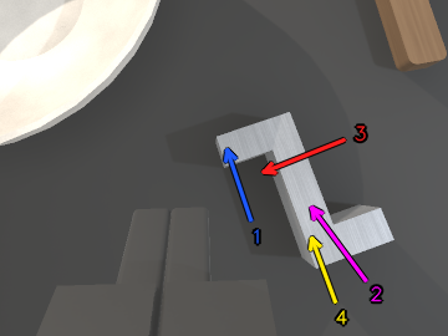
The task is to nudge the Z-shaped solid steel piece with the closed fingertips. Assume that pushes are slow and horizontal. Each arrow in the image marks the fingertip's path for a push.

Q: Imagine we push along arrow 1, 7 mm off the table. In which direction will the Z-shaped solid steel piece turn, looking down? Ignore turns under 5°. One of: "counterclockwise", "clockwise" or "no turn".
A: clockwise
